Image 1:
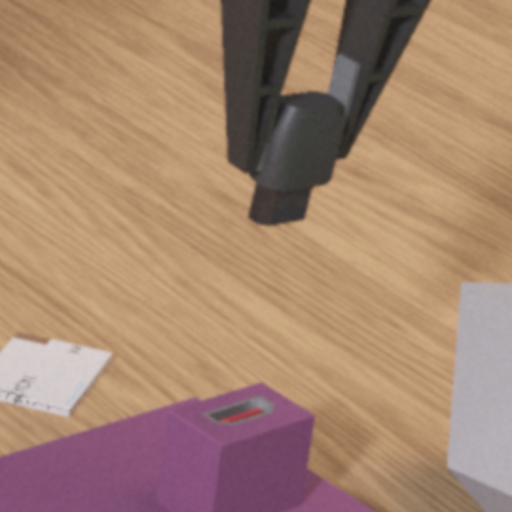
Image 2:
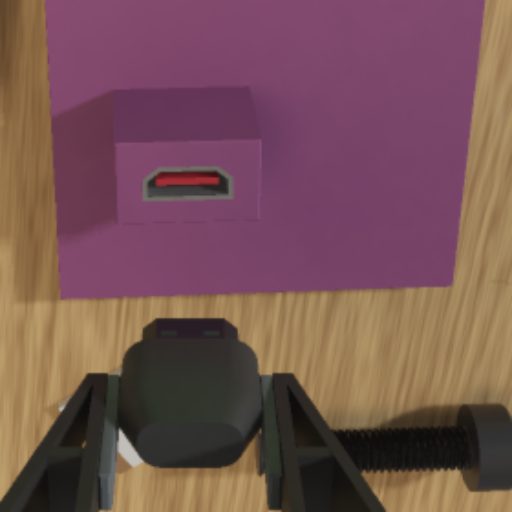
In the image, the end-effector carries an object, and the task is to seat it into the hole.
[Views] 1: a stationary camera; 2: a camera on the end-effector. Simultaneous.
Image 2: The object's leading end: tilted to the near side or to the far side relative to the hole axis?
far side

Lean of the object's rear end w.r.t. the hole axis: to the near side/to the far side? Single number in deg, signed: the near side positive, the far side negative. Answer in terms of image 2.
5

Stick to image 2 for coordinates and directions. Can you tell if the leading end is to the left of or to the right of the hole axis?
left

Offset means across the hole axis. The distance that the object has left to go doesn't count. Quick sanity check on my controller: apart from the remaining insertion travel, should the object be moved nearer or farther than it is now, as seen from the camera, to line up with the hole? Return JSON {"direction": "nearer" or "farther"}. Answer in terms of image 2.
{"direction": "farther"}
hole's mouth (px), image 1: (242, 411)
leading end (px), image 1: (279, 219)
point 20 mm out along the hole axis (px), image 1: (254, 325)
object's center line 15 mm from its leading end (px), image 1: (296, 151)
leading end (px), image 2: (190, 330)
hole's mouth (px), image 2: (187, 183)
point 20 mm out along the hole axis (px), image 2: (194, 245)
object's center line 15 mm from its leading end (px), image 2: (190, 391)
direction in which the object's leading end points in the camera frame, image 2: [0.00, -0.36, 0.93]
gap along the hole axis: 43.7 mm
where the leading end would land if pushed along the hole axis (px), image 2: (175, 179)
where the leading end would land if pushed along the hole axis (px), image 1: (252, 411)
